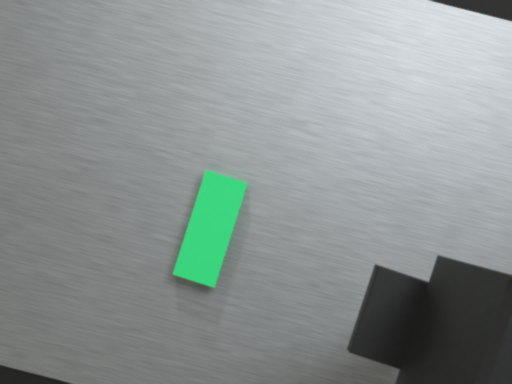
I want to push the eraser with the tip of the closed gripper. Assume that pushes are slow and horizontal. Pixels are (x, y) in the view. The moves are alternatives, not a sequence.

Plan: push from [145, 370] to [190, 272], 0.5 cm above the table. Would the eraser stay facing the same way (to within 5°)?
Yes

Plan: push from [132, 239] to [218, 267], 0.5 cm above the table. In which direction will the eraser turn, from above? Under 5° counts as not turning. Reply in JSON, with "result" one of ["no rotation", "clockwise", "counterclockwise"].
{"result": "counterclockwise"}

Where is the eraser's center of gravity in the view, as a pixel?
[210, 228]

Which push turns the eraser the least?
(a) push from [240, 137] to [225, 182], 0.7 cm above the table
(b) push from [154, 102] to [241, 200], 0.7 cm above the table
(a)

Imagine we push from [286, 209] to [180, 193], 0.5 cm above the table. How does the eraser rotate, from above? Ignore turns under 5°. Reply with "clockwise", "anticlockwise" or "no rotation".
anticlockwise

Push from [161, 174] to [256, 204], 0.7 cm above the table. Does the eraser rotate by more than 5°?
Yes

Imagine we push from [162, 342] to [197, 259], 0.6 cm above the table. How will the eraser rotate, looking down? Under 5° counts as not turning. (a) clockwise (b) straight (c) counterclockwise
b

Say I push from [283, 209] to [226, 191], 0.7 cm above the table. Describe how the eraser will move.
It slides, and turns counterclockwise by about 40° (seen from above).

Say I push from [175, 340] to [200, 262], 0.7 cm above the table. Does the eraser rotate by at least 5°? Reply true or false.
false

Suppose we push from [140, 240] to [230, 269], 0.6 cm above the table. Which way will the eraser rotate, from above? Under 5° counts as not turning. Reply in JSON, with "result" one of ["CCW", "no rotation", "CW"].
{"result": "CCW"}
